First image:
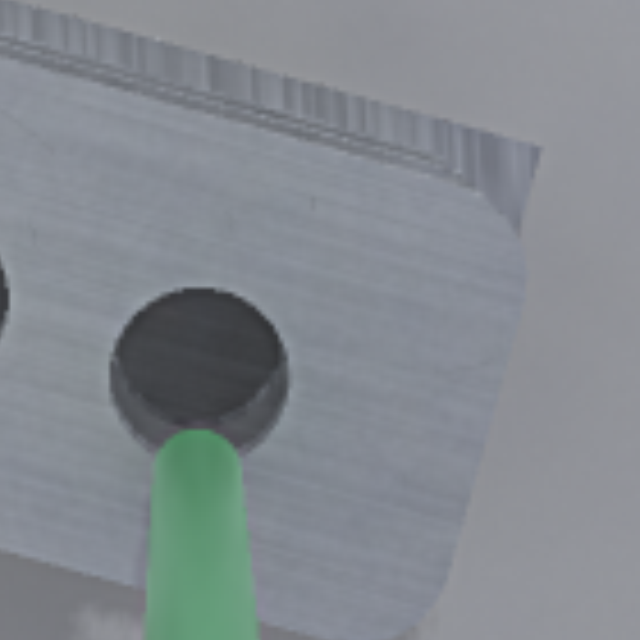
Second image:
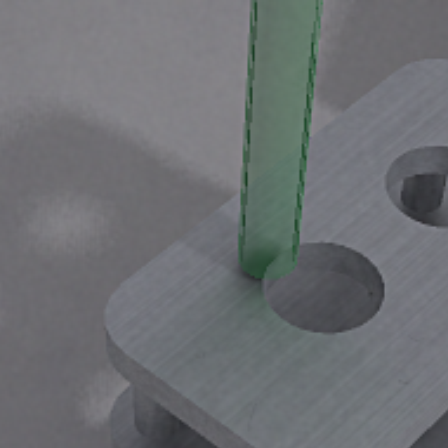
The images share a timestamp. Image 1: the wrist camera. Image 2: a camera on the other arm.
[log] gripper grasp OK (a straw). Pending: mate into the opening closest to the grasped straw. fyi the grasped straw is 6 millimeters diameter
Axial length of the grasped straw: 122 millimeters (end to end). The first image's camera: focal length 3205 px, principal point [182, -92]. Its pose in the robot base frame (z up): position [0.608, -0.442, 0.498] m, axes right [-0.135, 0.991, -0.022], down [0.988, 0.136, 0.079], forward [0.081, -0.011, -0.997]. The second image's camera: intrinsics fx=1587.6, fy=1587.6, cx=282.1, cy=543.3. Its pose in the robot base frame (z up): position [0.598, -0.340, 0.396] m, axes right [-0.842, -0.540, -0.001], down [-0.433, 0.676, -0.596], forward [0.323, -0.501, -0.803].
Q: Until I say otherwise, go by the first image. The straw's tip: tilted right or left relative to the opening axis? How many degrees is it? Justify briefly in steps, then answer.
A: Tip at [197, 473]
30 mm back along its center line: [199, 564]
If it were straight, that would be at [199, 564]
The difference has a component of 0.0 px left
At about 17.16 px/mm, that's 0.0 / 17.16 = 0.0 mm
Its rear end leans asin(0.0 / 30) = 0° that way
Answer: 0°
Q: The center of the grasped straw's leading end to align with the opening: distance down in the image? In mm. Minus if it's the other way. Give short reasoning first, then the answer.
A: Tip at [197, 473], opening at [199, 377]
Gap along the axis ≈ 0.9 mm
Pushed straight in, it lands at [197, 471]
Its miss has a component of 93.8 px down in the image
Scale that way ≈ 14.73 px/mm
Offset = 93.8 / 14.73 = 6.4 mm
Answer: -6.4
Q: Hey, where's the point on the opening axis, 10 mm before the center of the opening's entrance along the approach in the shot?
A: [200, 400]
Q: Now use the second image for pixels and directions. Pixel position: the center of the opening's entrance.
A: [323, 286]
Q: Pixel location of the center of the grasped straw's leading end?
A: [267, 257]
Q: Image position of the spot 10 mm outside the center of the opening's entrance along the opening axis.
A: [332, 214]
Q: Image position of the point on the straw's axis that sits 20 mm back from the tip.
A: [279, 101]
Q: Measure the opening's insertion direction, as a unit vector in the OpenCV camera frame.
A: [-0.06, 0.55, 0.83]
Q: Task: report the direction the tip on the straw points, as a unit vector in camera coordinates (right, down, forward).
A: [-0.06, 0.55, 0.83]
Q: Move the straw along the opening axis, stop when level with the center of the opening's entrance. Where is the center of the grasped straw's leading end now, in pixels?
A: [267, 263]
